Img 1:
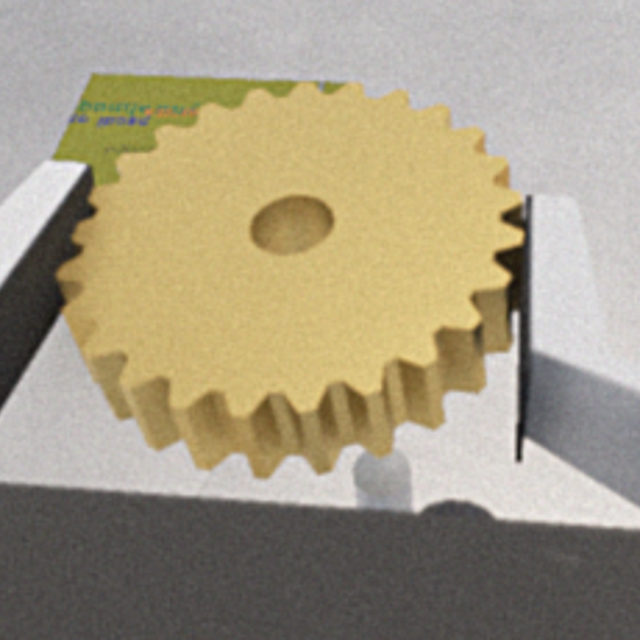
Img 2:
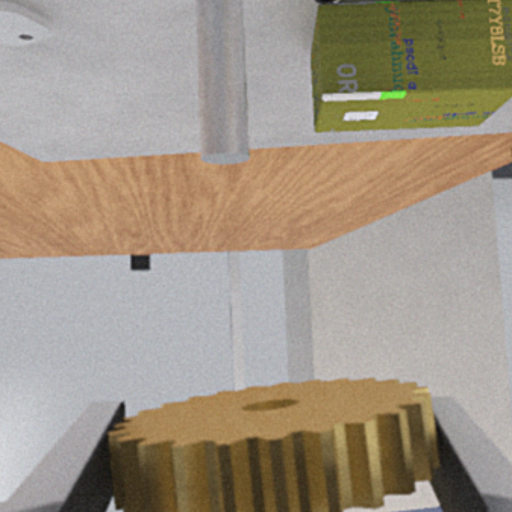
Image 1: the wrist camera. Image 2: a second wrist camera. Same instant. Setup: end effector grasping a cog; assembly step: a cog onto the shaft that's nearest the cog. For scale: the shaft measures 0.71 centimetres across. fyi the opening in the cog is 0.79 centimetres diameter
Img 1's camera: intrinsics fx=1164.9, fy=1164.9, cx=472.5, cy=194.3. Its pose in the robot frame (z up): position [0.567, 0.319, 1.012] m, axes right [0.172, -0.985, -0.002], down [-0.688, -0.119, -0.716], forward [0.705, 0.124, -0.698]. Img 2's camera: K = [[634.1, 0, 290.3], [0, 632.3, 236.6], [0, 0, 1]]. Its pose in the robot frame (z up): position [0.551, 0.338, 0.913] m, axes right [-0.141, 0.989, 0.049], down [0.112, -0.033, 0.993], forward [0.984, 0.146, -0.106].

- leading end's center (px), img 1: (308, 289)
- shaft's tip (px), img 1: (381, 470)
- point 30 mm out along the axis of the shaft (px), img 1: (365, 307)
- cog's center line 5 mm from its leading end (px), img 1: (299, 254)
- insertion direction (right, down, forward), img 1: [0.00, 0.72, 0.70]
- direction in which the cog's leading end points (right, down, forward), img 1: [0.07, 0.72, 0.69]
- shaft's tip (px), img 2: (225, 158)
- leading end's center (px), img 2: (270, 404)
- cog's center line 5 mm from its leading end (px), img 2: (275, 442)
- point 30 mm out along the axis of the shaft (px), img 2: (233, 368)
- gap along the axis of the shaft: 34.9 mm
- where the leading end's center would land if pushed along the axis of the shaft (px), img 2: (259, 153)
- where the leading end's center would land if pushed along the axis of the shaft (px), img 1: (337, 483)
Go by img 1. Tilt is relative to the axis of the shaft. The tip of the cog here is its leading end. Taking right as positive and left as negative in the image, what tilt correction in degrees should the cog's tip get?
-3°
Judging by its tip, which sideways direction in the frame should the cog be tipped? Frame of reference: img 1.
Left
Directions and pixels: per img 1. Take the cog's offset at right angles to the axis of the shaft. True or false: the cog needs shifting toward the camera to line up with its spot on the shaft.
False
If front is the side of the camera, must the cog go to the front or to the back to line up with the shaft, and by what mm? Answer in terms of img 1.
To the back, 0.9 mm.
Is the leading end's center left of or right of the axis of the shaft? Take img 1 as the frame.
left
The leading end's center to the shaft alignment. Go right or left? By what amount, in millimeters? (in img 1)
5.4 mm right
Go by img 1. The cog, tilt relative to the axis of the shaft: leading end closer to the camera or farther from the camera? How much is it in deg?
1° closer
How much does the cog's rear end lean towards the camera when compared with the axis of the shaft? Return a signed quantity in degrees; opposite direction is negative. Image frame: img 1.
-1
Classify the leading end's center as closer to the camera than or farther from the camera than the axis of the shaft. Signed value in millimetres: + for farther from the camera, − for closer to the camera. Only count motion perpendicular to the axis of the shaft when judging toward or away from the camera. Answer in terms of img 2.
-2.3
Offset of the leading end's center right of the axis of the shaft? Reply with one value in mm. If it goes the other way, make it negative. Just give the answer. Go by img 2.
+4.9
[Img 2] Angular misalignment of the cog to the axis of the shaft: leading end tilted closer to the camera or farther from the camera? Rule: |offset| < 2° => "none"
none
